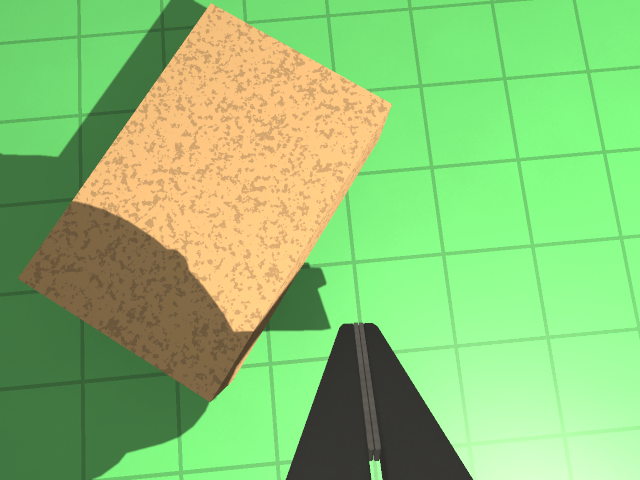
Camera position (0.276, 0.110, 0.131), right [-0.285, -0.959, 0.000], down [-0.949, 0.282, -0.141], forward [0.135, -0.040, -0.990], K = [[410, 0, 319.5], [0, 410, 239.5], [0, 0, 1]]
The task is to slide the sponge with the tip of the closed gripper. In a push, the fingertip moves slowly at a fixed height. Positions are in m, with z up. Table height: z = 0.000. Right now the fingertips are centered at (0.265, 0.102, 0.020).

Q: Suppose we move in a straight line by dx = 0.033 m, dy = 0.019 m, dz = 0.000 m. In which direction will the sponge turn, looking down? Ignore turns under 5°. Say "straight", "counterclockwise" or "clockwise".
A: straight

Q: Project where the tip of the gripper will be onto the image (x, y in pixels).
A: (256, 229)

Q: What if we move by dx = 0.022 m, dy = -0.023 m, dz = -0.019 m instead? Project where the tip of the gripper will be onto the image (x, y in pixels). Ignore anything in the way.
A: (400, 234)

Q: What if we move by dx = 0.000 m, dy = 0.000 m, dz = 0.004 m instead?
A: (359, 329)
